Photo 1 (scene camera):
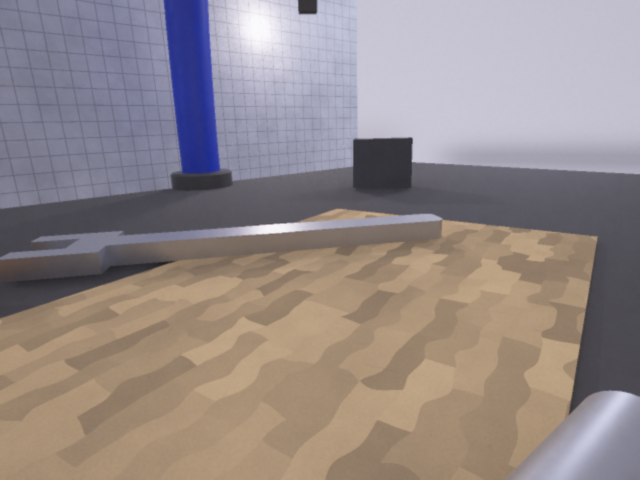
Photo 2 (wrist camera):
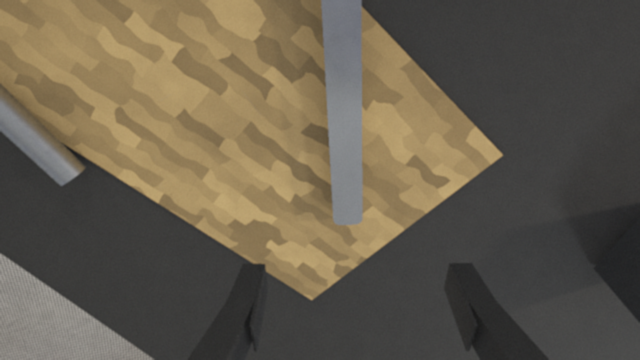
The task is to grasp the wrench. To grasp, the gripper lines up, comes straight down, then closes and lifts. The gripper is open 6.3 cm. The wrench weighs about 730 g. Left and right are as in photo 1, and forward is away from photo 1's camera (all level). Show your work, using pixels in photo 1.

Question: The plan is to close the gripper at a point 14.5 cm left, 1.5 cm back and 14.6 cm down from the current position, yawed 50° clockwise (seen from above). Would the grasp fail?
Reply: Open fingertips: (41, 262) and (146, 238)
Their height above the table: 0.6 cm
Way in: a finger hits the wrench at (37, 250).
Answer: Yes.
